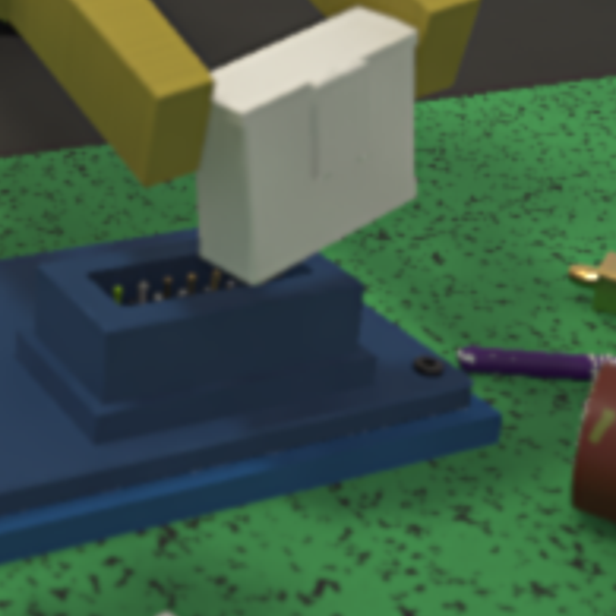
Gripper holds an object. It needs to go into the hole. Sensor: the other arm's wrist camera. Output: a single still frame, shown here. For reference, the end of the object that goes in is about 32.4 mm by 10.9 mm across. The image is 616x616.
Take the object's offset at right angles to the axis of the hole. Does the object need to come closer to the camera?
No.
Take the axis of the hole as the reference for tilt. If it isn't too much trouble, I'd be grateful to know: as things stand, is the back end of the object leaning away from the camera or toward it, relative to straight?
Toward
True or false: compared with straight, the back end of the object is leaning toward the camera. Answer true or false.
true
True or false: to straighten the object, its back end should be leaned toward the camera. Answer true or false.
false
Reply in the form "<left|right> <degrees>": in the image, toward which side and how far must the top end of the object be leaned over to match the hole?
right 6.9
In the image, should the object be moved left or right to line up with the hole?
Left
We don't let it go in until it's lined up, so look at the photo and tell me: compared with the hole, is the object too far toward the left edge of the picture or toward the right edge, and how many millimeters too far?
Toward the right edge, 15 mm
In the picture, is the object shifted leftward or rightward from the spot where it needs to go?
It's shifted rightward.
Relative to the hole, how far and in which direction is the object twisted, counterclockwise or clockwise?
It's twisted 11.1° counterclockwise.
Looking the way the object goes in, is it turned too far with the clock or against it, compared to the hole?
Against it
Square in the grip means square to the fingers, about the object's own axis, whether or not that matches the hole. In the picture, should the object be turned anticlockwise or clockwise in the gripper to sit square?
clockwise
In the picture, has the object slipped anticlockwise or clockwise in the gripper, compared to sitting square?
anticlockwise
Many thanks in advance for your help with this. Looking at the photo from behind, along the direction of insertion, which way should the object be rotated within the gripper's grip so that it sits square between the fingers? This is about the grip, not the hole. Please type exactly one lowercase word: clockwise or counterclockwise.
clockwise
